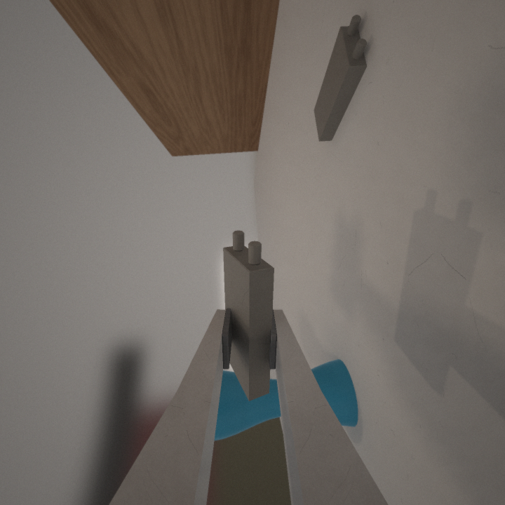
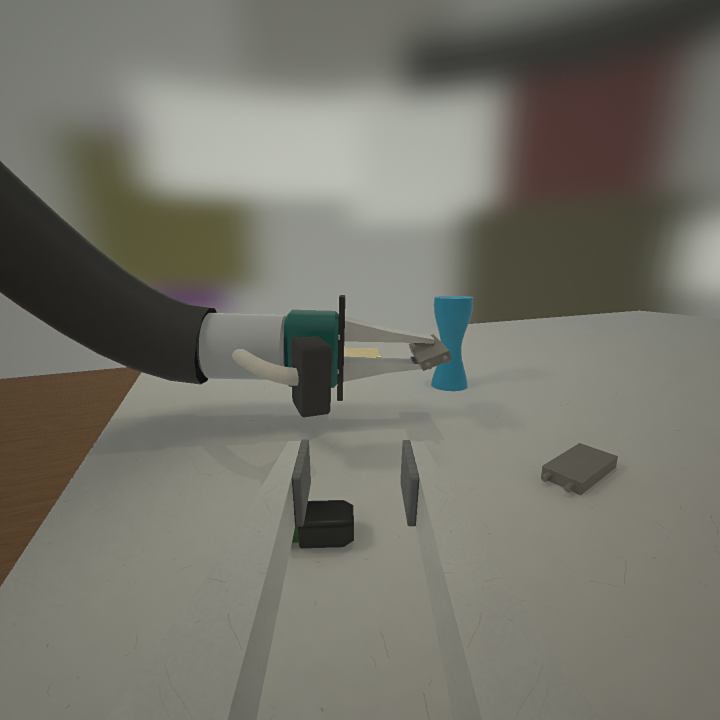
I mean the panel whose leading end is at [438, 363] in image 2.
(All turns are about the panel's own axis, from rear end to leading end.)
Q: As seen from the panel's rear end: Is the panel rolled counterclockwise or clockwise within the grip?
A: Clockwise
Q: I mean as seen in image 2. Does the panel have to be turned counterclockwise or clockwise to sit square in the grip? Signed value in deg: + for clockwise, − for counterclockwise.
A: 24
